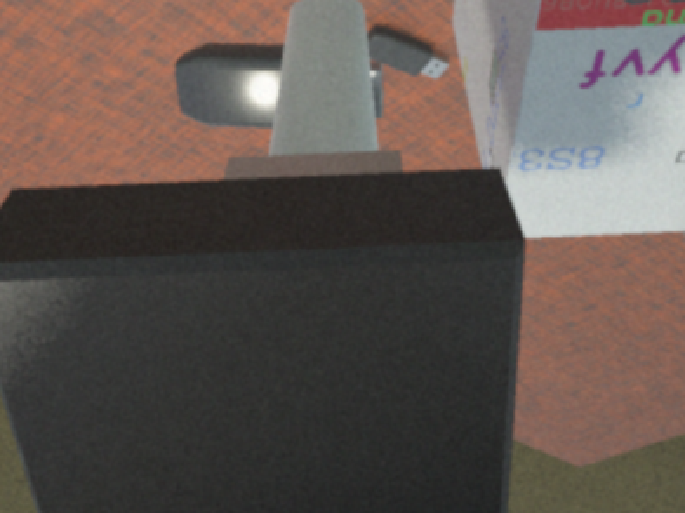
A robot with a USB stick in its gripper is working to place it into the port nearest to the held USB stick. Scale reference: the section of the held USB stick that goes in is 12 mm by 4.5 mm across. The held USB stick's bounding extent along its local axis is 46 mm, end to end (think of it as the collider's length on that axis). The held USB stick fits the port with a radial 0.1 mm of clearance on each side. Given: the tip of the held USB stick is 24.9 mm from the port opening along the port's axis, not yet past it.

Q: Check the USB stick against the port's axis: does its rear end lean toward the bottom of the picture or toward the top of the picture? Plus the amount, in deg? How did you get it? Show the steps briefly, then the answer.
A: Leading end at (383, 90)
30 mm back along its center line: (251, 85)
If it were straight, that would be at (247, 95)
The difference has a component of 9.9 px toward the top of the picture
At about 4.5 px/mm, that's 9.9 / 4.5 = 2.2 mm
Its rear end leans asin(2.2 / 30) = 4° that way, so its leading end points toward the bottom of the picture
Answer: Up, 4°

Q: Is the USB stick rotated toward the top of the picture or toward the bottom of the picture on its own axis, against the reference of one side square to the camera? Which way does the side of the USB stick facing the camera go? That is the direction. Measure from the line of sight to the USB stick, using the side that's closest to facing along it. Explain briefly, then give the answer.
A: Across its leading end, its midline runs from (382, 65) to (383, 113)
Square to the camera, that would run from (383, 62) to (382, 117)
So it's rolled about 29° toward the bottom of the picture
Answer: Down

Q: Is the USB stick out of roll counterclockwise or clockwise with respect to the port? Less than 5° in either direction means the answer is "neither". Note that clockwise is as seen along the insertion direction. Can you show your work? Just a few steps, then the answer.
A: Across its leading end, its midline runs from (382, 65) to (383, 113)
Matched to the port, that would run from (381, 70) to (384, 108)
So it's rolled about 18° counterclockwise
Answer: Counterclockwise

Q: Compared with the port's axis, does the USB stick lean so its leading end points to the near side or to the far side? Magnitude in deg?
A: Near side, 8°
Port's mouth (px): (493, 77)
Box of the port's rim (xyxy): [489, 49, 498, 103]
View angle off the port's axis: 79°
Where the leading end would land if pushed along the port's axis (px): (495, 85)
